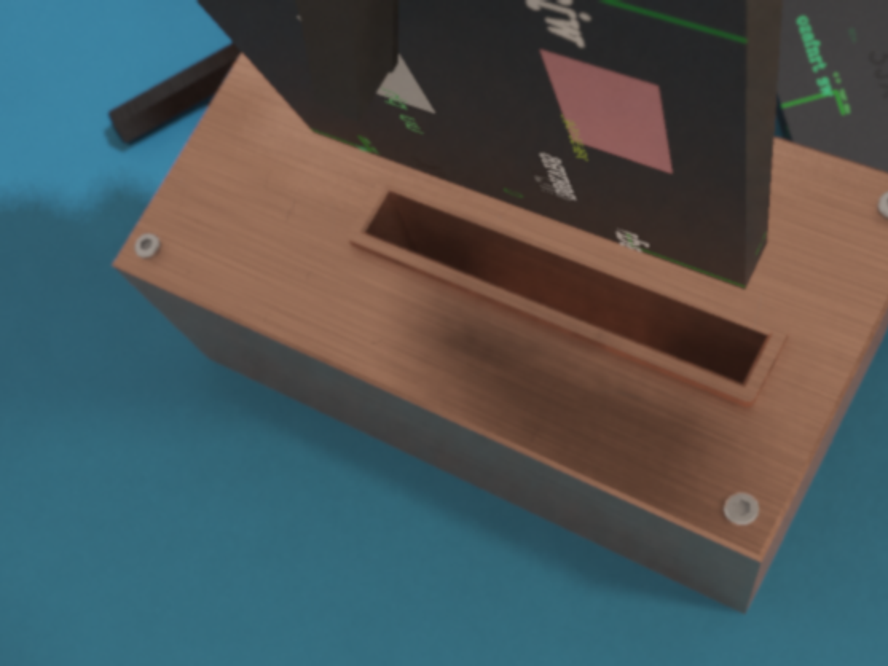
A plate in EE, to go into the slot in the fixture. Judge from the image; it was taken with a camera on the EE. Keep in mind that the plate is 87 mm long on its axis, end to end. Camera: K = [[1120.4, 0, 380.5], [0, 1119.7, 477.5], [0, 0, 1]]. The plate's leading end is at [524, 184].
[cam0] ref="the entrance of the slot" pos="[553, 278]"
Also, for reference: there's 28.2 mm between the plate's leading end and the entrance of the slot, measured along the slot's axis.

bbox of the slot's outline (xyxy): [363, 188, 768, 382]
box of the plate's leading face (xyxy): [313, 92, 767, 290]
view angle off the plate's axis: 23.7°
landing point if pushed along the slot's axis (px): [548, 279]
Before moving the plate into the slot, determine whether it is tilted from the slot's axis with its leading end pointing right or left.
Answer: right
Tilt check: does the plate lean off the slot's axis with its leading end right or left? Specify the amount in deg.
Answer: right, 5.1°
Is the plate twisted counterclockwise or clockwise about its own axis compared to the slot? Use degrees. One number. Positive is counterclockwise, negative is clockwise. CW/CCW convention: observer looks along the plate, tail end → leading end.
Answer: +0.9
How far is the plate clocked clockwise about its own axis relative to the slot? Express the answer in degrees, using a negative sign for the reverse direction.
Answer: -0.9
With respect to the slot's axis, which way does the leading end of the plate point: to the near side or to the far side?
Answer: far side
